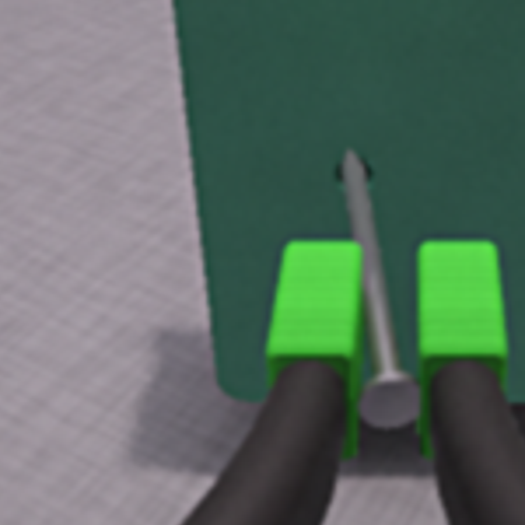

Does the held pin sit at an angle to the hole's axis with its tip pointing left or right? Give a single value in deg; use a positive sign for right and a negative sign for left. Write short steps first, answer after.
Tip at (349, 150)
50 mm back along its center line: (391, 400)
If it were straight, that would be at (322, 399)
The difference has a component of 69.3 px right
At about 8.93 px/mm, that's 69.3 / 8.93 = 7.8 mm
Its tail end leans asin(7.8 / 50) = 9° that way, so its tip points left
Answer: -9

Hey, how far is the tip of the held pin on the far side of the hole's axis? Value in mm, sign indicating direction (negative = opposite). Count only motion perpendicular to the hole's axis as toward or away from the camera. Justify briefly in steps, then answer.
Tip at (349, 150), hole at (354, 175)
Gap along the axis ≈ 6.8 mm
Pushed straight in, it lands at (351, 127)
Its miss has a component of 47.9 px to the near side
Scale that way ≈ 5.1 px/mm
Offset = 47.9 / 5.1 = 9.4 mm
Answer: -9.4
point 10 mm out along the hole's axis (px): (351, 212)
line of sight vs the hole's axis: 35 degrees
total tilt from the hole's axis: 9 degrees
